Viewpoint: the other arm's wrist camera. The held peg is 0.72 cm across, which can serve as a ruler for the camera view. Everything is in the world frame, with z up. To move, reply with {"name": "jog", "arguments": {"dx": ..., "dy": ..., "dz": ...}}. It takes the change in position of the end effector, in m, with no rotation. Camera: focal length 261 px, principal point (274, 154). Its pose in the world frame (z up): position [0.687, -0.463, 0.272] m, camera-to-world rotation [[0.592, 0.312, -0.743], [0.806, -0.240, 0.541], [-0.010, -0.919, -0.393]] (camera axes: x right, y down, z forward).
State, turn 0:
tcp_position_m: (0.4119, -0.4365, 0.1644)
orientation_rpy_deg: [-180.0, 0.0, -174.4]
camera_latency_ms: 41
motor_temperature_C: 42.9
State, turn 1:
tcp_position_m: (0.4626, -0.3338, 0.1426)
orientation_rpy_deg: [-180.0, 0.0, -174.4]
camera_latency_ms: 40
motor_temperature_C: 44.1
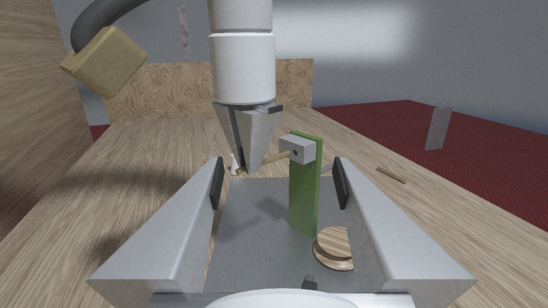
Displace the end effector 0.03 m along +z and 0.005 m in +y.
{"name": "jog", "arguments": {"dx": 0.0000, "dy": 0.0050, "dz": 0.0300}}
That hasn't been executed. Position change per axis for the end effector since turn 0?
(0.0507, 0.1027, -0.0218)
